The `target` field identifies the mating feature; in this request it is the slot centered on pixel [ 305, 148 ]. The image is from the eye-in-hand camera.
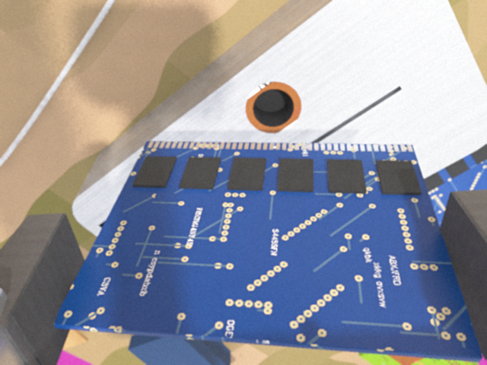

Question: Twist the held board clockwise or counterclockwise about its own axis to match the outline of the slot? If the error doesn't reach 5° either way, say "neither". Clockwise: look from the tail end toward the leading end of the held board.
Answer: Counterclockwise

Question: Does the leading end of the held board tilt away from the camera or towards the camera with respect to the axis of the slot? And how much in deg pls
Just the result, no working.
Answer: Towards, 3°

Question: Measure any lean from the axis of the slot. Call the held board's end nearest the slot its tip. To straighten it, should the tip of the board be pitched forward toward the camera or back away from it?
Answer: The tip should be pitched back away from the camera.

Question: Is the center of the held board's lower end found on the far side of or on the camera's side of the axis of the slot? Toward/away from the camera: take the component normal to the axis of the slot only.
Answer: Camera's side

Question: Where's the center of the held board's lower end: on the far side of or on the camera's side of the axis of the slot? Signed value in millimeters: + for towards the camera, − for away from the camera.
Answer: 24

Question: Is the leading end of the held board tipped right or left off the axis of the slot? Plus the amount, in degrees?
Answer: Right, 9°

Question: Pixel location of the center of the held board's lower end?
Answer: [273, 144]

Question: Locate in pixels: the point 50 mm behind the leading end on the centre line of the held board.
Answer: [260, 267]

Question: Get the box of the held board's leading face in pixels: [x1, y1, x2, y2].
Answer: [152, 140, 405, 148]

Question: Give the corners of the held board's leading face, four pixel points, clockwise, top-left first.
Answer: [152, 140], [405, 143], [404, 148], [153, 144]

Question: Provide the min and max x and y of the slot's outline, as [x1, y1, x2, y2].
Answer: [226, 87, 398, 199]

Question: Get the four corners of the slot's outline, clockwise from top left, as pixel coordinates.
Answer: [226, 196], [396, 87], [398, 91], [229, 199]

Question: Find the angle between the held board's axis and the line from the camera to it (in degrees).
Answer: 35°

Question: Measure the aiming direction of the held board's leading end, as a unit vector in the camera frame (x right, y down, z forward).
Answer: [0.12, -0.65, 0.75]

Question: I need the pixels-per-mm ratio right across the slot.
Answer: 2.5

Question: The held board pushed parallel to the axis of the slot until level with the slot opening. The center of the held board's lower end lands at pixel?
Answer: [268, 103]

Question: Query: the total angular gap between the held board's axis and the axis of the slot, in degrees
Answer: 9°
